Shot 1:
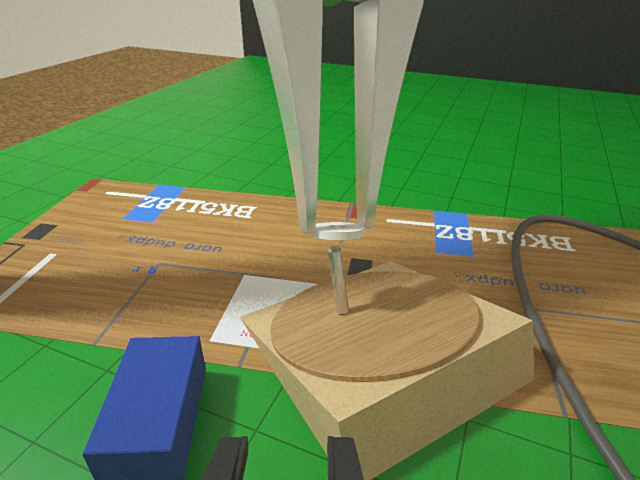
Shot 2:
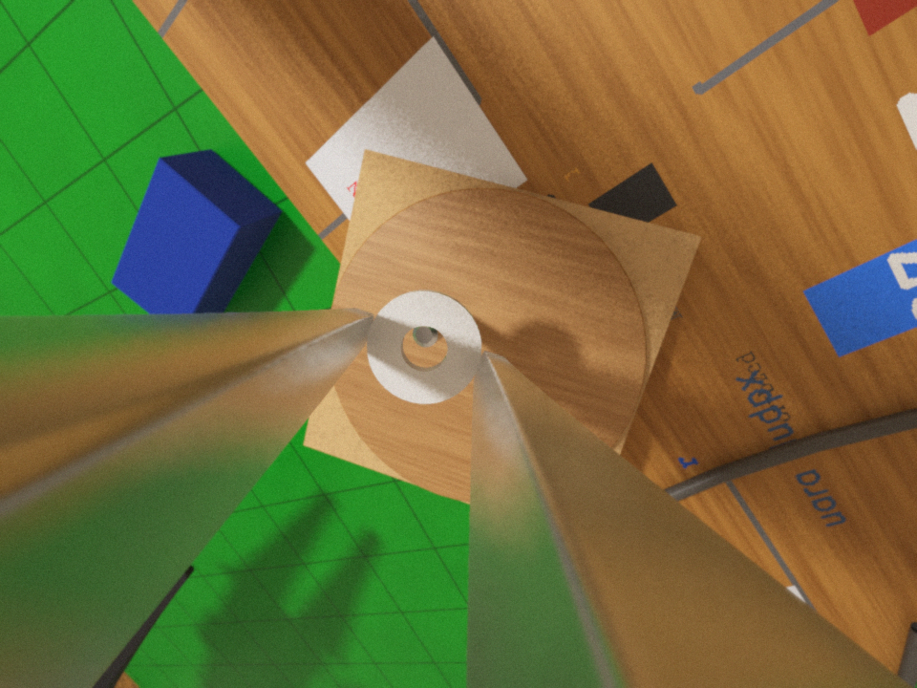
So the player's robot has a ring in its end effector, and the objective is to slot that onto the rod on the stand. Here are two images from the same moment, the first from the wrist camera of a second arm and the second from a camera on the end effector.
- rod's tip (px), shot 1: (334, 247)
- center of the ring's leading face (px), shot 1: (337, 234)
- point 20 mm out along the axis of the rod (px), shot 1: (329, 215)
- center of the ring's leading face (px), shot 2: (425, 345)
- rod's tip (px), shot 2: (424, 335)
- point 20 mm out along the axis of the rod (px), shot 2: (403, 348)
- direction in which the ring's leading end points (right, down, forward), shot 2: [0.02, -0.21, 0.98]
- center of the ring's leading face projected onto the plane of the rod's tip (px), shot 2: (432, 340)
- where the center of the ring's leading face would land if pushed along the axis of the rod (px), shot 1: (338, 246)

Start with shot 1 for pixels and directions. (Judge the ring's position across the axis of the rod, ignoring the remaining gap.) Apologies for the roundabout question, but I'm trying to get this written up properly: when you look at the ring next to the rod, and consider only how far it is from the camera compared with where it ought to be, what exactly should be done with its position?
Move it closer to the camera

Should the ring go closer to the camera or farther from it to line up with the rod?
Closer

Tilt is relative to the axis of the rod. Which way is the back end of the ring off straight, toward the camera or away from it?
Away from the camera, by 6.7°.

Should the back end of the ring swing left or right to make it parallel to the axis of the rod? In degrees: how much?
8.1 deg left

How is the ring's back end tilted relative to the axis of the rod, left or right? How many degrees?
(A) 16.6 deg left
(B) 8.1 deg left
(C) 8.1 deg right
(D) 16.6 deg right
C

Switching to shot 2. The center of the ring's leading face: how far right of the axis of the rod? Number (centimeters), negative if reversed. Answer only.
0.25
